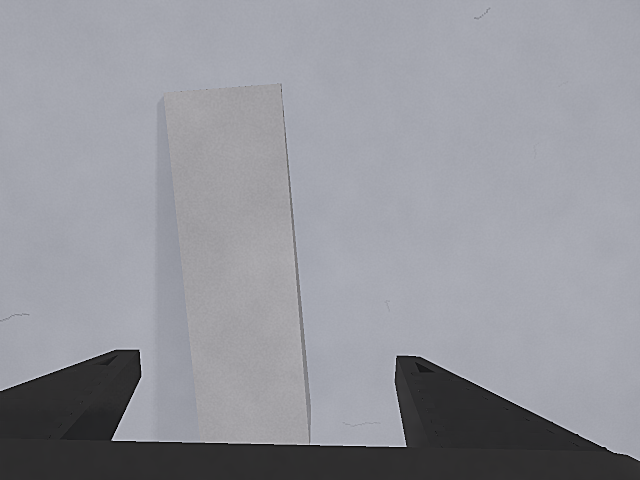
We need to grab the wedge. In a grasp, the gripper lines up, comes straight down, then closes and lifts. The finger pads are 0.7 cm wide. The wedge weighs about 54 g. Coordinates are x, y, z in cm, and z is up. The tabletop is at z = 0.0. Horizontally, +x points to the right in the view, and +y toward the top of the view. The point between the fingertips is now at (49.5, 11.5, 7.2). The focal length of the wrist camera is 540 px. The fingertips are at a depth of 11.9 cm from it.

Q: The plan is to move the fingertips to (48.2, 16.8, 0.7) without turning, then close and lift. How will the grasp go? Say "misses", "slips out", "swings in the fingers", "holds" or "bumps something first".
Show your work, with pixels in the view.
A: Open fingertips: (149, 98) and (332, 103)
Their height above the table: 0.7 cm
Way in: clear.
Between the pads: nothing. They close 0.3 cm short of it.
Answer: misses
